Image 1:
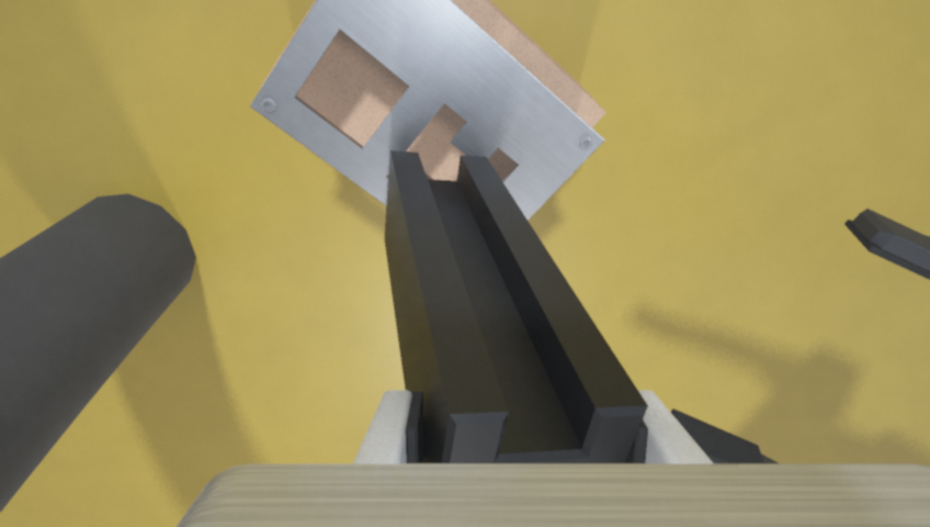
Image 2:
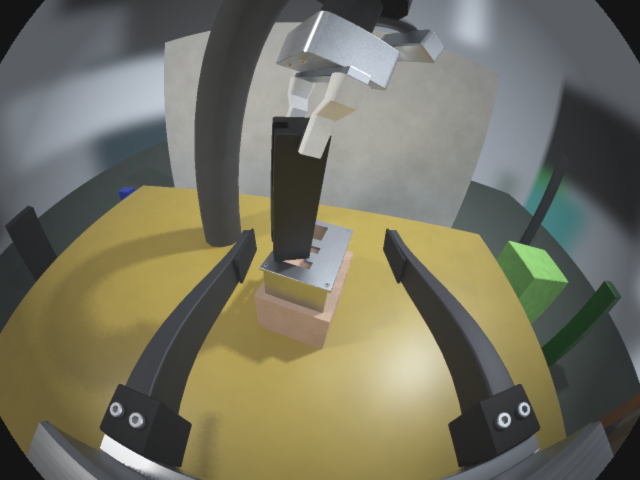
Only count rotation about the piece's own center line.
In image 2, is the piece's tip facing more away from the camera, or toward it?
away

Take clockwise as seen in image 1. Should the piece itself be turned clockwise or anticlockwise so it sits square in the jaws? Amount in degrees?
anticlockwise, 8°

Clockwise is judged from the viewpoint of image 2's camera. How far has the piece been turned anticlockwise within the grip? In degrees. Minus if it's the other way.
-8

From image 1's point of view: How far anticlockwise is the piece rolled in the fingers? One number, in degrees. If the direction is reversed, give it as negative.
-8
